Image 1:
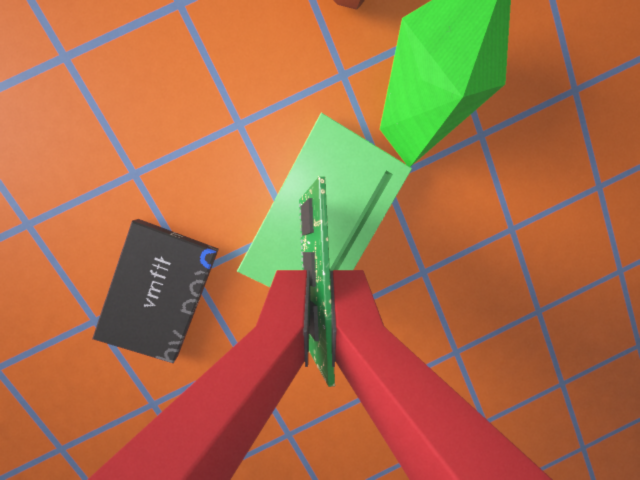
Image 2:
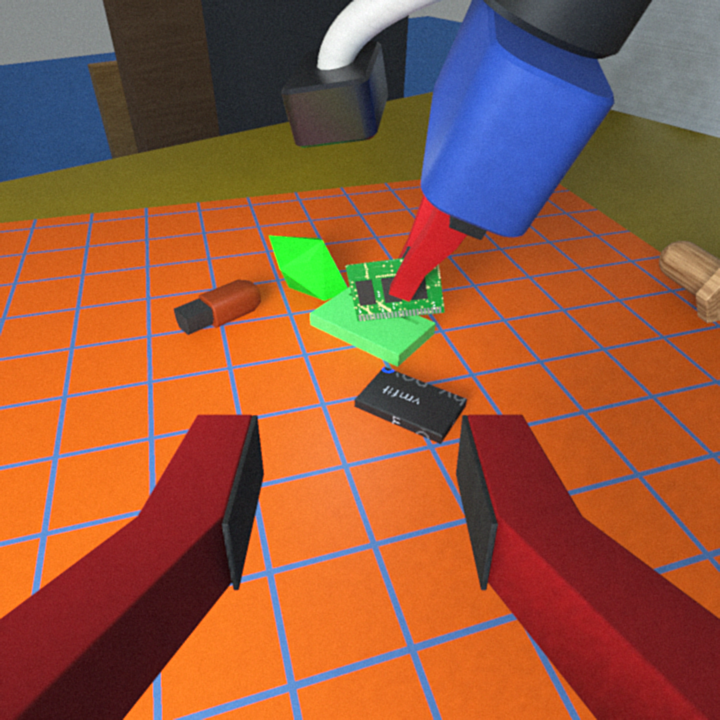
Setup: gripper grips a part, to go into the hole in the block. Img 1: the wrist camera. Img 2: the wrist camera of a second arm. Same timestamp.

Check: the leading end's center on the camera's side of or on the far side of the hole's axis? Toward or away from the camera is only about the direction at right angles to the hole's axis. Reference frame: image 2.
Camera's side
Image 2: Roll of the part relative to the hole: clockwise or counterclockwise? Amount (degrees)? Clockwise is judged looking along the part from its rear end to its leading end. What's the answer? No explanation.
Counterclockwise, 30 degrees
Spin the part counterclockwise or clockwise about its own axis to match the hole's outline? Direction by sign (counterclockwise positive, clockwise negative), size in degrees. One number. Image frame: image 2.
-30
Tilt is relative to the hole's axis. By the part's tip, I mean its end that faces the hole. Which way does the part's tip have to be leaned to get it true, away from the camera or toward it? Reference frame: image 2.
Away
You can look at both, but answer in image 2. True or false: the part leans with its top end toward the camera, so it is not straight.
False
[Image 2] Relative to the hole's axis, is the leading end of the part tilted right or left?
Right
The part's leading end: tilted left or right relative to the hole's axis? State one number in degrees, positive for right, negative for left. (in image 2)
12
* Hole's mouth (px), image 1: [354, 233]
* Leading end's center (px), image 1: [304, 271]
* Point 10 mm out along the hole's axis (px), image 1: [361, 238]
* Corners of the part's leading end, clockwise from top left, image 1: [298, 201], [303, 201], [309, 342], [305, 343]
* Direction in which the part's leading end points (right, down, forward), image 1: [-0.21, 0.04, 0.98]
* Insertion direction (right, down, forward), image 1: [-0.11, -0.18, 0.98]
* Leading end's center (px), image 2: [400, 316]
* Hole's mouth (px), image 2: [383, 308]
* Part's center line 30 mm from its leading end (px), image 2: [391, 266]
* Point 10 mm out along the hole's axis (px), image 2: [383, 293]
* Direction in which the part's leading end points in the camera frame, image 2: [0.19, 0.84, 0.51]
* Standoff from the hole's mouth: 8.0 mm
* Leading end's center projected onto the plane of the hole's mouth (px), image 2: [399, 328]
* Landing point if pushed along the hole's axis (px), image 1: [303, 265]
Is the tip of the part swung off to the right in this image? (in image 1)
No.
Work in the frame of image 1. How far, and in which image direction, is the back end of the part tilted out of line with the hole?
6° to the right
